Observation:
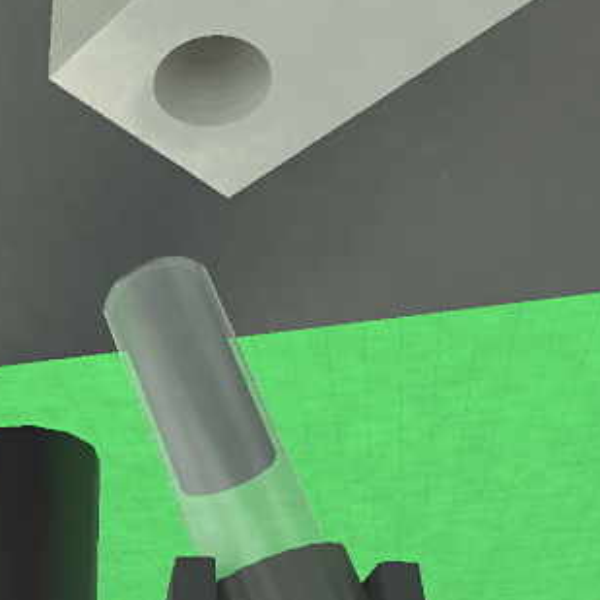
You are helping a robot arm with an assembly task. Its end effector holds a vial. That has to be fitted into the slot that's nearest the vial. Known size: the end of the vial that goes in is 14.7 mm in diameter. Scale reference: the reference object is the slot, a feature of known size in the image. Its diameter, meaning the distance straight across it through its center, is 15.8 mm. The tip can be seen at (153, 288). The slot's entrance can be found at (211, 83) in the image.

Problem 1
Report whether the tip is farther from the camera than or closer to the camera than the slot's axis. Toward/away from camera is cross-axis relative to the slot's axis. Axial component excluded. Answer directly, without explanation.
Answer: Farther

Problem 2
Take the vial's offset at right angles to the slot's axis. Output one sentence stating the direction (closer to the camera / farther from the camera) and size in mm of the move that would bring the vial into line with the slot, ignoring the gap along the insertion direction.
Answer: Move it 10.0 mm closer to the camera.

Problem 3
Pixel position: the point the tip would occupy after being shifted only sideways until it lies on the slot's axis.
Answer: (216, 239)

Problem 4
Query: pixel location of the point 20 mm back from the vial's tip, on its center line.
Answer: (205, 416)

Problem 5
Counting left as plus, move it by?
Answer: -8.1 mm

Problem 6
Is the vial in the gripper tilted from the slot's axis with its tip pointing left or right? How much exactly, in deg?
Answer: 19° left

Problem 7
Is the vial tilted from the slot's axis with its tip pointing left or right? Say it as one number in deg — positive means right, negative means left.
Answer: -19

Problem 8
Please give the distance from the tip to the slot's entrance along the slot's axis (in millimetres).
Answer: 25.4

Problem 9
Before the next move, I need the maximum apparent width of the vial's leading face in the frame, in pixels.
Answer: 99

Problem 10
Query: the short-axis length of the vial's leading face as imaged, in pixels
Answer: 51

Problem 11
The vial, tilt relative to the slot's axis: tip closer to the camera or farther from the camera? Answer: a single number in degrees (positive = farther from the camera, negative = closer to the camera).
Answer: -3

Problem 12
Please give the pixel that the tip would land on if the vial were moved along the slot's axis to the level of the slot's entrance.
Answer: (154, 139)
